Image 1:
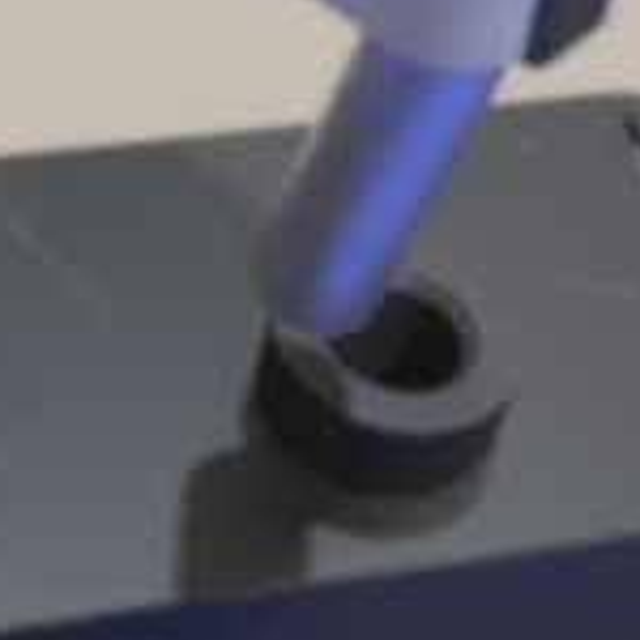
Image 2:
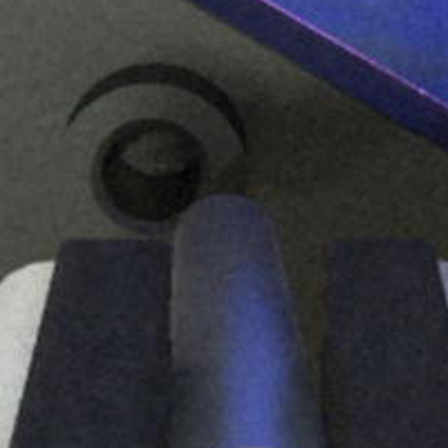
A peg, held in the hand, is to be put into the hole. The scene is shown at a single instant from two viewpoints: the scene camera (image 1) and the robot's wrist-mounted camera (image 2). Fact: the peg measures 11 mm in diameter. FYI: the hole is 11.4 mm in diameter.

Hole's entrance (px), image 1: (399, 330)
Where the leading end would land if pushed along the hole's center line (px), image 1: (293, 346)
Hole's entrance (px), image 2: (151, 177)
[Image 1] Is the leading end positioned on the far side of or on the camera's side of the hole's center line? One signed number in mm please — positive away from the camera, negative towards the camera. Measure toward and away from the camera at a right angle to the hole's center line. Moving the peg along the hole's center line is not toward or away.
-5.3
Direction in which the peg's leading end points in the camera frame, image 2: [-0.04, -0.03, 1.00]
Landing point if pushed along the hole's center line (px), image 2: (225, 216)
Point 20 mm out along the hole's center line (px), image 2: (140, 242)
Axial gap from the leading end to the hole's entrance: 8.6 mm
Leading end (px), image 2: (225, 244)
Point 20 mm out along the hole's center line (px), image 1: (454, 168)
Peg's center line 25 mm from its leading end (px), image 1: (409, 97)
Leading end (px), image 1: (314, 278)
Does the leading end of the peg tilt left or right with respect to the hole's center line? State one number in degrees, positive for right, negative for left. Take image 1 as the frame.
-7
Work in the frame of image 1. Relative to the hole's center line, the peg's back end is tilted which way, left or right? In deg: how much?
Right, 7°
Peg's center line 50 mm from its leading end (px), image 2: (240, 390)
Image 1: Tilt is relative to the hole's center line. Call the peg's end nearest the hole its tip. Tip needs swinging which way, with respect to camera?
Toward the camera.
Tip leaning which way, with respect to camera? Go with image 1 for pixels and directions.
Away from the camera.
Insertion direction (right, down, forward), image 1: [-0.21, 0.58, 0.79]
